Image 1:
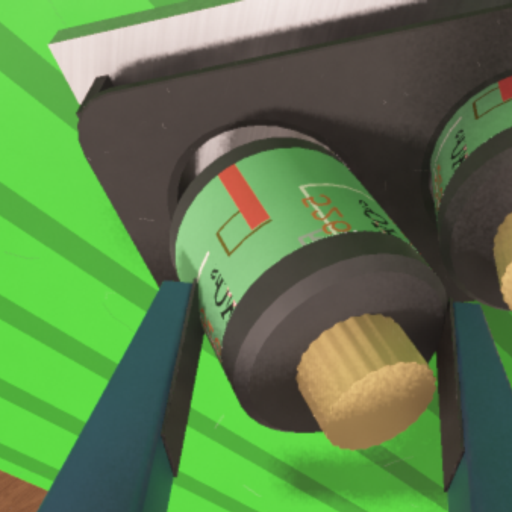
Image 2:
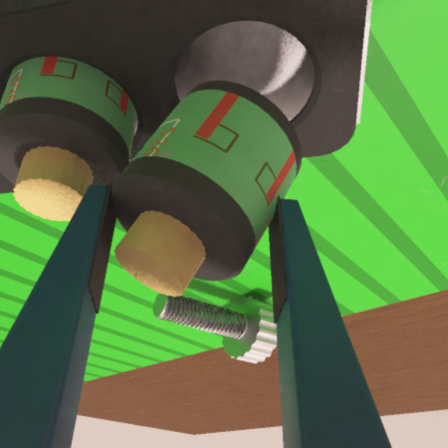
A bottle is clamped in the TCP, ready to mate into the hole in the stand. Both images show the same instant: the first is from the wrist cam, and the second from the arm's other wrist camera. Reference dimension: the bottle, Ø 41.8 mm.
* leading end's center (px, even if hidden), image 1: (265, 227)
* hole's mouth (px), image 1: (271, 218)
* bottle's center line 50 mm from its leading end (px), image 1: (371, 391)
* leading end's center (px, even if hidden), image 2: (241, 137)
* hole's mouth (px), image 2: (244, 90)
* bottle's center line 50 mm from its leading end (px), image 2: (156, 260)
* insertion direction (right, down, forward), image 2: [0.02, -0.88, 0.47]
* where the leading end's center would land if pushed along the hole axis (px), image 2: (241, 108)
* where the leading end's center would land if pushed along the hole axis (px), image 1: (271, 192)
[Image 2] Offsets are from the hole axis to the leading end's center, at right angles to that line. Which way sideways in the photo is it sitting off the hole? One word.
left
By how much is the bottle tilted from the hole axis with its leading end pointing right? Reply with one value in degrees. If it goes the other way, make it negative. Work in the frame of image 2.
26
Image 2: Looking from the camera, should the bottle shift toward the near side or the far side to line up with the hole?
Near side
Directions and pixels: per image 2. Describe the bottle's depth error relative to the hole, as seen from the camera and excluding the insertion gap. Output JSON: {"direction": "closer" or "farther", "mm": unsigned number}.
{"direction": "farther", "mm": 6.8}
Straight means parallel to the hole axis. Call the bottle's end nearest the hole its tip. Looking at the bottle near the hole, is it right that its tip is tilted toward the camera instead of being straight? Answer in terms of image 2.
No
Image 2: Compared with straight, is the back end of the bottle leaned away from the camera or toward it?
Toward the camera
